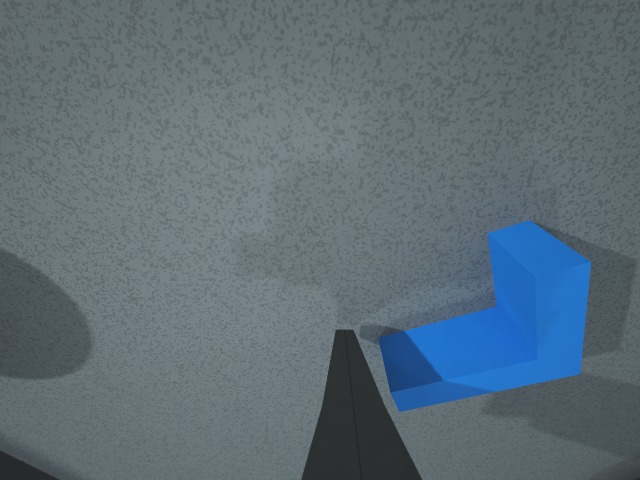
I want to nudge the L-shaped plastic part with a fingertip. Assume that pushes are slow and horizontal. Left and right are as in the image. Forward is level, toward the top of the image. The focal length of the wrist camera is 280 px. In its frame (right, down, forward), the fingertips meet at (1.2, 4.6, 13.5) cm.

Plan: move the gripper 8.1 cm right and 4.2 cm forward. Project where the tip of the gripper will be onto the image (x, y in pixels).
(547, 263)

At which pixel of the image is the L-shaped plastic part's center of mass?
(488, 332)

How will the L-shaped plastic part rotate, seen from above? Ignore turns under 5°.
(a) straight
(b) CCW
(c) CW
c

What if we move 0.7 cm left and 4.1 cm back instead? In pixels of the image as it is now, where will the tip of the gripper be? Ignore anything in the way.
(329, 386)
